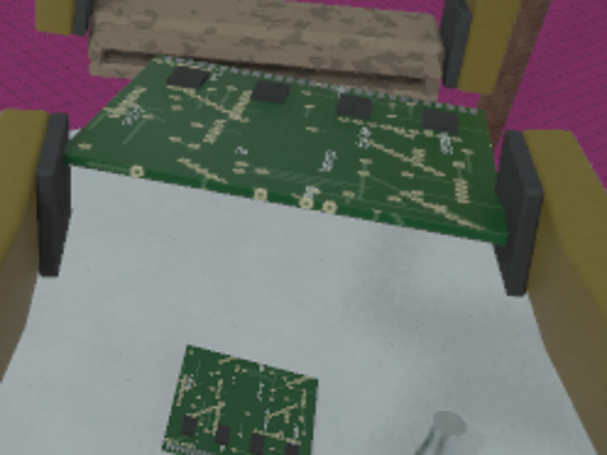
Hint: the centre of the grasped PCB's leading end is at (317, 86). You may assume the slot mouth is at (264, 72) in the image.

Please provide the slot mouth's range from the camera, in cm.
23.3 cm

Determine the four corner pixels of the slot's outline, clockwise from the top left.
(104, 51), (426, 80), (424, 94), (103, 64)

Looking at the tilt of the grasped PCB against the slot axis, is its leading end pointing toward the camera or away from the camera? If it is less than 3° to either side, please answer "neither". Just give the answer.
Away

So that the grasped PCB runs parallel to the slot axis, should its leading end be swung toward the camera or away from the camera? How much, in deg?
Toward, 14°

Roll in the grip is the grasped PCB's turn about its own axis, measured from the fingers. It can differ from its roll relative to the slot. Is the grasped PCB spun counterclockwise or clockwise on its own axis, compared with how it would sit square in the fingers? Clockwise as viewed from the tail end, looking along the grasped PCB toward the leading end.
Clockwise

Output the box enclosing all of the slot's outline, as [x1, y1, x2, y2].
[103, 51, 426, 94]

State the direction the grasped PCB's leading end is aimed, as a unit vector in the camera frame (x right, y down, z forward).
[0.18, -0.22, 0.96]

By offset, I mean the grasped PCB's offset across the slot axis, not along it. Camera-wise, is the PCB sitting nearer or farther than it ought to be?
nearer

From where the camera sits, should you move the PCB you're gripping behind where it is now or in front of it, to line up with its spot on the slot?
Behind

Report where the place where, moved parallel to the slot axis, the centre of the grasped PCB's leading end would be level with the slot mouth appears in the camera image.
(316, 65)

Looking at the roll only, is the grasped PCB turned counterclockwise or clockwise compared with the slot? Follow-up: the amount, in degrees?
Clockwise, 2°

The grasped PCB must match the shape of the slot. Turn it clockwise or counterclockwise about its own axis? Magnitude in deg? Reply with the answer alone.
Counterclockwise, 2°

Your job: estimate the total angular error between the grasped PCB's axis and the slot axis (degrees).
15°
